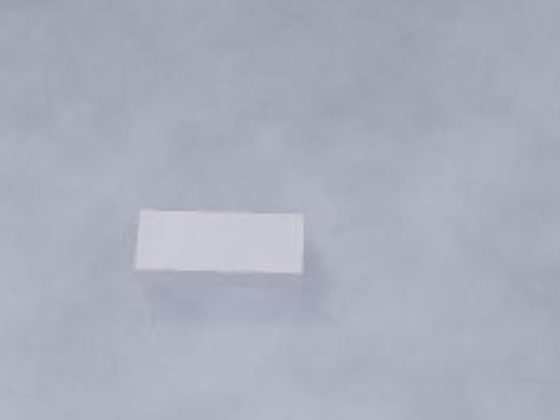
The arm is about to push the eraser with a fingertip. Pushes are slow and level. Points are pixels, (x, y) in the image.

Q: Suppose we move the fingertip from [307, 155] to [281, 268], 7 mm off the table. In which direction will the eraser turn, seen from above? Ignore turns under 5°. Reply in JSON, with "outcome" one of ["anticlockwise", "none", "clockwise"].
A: {"outcome": "clockwise"}
